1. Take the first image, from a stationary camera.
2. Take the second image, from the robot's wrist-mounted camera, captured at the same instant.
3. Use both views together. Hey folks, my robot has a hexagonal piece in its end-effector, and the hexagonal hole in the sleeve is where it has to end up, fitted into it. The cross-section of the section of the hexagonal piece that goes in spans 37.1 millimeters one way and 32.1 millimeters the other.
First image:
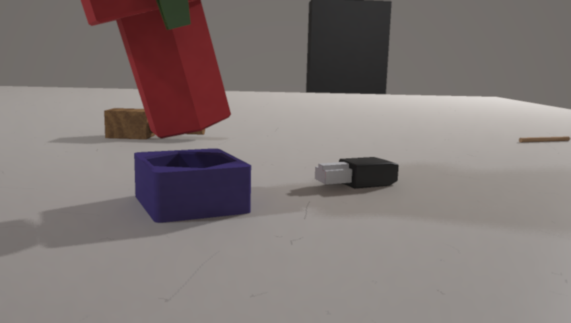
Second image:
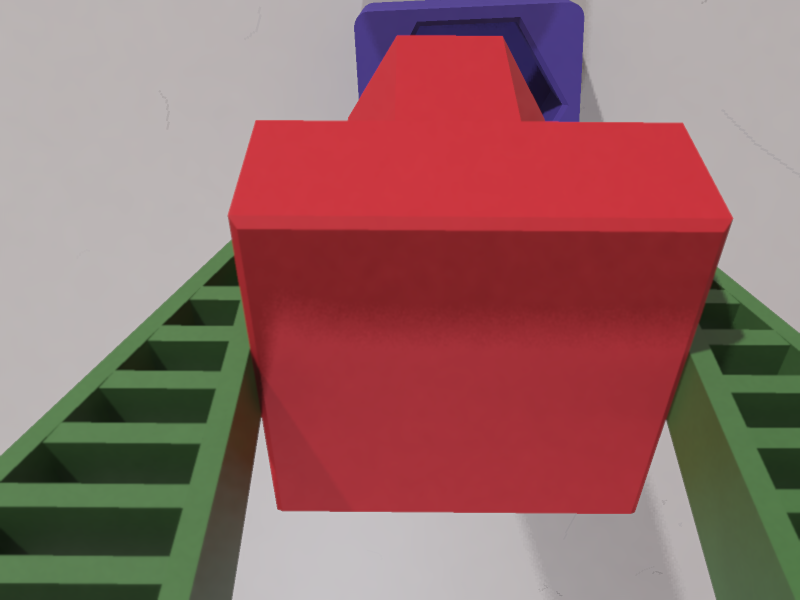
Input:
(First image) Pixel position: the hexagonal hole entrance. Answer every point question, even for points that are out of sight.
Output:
(190, 158)

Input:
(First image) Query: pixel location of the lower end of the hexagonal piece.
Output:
(191, 125)

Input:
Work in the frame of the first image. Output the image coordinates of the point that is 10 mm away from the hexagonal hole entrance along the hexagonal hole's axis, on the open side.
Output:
(189, 135)

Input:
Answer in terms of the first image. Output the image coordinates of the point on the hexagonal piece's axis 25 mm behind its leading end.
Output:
(174, 68)

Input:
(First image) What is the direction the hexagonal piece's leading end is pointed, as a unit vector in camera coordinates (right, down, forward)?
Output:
[0.22, 0.93, 0.30]

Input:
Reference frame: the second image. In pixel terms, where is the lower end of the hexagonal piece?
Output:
(445, 115)

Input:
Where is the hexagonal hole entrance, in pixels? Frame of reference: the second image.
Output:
(469, 109)

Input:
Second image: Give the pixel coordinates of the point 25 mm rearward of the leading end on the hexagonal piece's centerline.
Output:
(451, 187)

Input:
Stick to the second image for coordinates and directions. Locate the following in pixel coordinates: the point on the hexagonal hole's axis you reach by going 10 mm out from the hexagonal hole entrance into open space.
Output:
(472, 120)

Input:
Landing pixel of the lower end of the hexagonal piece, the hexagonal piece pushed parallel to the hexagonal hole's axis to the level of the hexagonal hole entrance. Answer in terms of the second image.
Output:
(443, 100)

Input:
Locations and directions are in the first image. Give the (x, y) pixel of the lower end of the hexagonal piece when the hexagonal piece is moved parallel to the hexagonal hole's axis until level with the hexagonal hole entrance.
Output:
(191, 156)

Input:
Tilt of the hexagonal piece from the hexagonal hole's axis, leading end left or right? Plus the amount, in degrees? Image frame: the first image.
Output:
15° right

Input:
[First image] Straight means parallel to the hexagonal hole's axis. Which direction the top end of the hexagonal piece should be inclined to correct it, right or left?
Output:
It should be inclined to the right.

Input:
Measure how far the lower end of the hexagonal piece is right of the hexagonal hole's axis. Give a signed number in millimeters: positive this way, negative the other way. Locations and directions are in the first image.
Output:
0.5

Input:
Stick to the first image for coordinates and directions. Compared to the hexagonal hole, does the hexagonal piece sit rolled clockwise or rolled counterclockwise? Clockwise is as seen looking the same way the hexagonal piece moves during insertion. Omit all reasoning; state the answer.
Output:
clockwise

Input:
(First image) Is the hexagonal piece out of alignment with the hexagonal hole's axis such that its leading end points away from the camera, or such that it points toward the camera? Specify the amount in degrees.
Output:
4° away

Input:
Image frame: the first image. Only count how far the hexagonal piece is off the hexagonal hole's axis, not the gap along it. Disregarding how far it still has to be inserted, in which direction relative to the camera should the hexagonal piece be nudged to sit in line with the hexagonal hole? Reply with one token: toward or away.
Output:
toward
